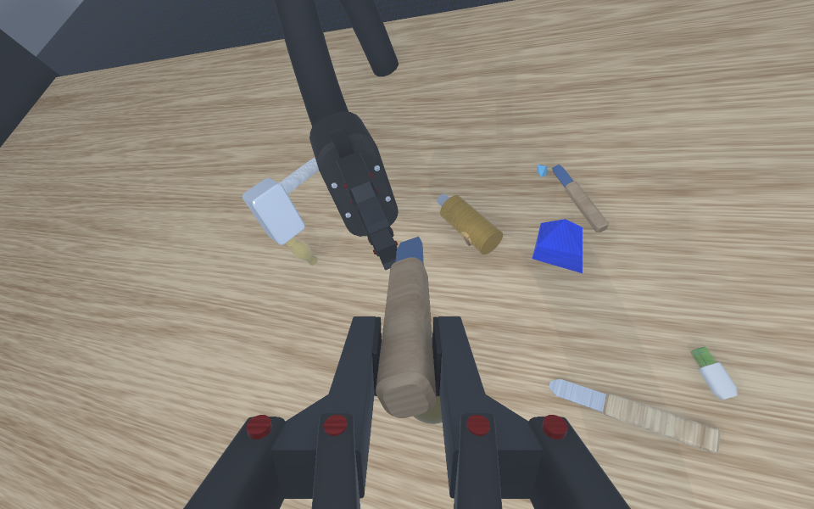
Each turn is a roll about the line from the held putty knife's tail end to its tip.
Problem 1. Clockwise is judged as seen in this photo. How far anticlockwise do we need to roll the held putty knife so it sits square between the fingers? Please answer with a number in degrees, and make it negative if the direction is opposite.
-21

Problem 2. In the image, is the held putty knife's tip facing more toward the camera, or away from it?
Away

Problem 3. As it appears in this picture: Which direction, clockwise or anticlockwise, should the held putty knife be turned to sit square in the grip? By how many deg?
Clockwise, 21°

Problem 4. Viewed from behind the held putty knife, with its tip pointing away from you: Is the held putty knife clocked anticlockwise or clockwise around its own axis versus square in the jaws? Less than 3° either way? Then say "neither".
Anticlockwise
